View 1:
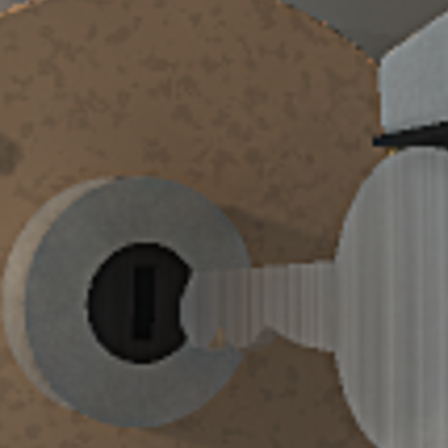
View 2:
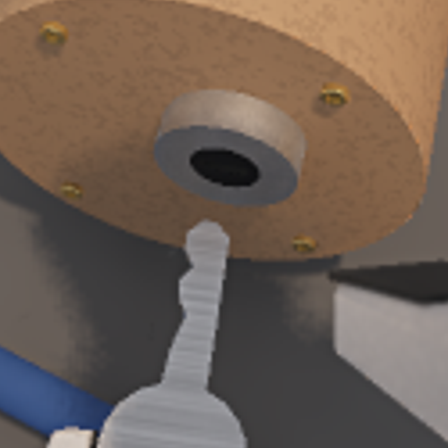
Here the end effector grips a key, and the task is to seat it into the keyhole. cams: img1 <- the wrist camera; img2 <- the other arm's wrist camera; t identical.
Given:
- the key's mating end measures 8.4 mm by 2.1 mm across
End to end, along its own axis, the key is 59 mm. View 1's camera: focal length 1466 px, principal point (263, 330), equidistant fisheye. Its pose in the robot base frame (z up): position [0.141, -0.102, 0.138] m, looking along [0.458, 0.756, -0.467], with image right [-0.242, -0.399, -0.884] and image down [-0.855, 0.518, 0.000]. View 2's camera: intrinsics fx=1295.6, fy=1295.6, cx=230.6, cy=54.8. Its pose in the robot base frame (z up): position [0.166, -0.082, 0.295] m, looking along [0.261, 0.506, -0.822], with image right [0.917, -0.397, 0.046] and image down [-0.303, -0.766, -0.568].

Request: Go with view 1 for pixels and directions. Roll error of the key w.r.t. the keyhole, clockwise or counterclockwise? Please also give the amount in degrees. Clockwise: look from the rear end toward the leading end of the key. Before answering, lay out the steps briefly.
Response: Across its leading end, its midline runs from (189, 323) to (189, 300)
Matched to the keyhole, that would run from (189, 323) to (189, 300)
So it's rolled about 0°
So: 0 degrees
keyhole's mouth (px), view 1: (143, 303)
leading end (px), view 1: (189, 312)
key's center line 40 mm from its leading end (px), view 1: (388, 306)
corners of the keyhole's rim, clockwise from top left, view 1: (134, 264), (155, 265), (152, 341), (131, 341)
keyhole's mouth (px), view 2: (225, 167)
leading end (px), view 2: (209, 223)
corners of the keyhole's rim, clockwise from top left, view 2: (203, 159), (247, 169), (246, 176), (202, 166)
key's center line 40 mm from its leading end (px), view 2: (177, 425)
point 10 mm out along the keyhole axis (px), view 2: (213, 211)
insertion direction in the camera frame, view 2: [0.23, -0.80, 0.56]
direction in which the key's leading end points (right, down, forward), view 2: [0.14, -0.81, 0.57]
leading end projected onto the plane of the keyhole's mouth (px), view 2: (225, 167)
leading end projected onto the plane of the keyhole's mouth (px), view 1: (143, 303)
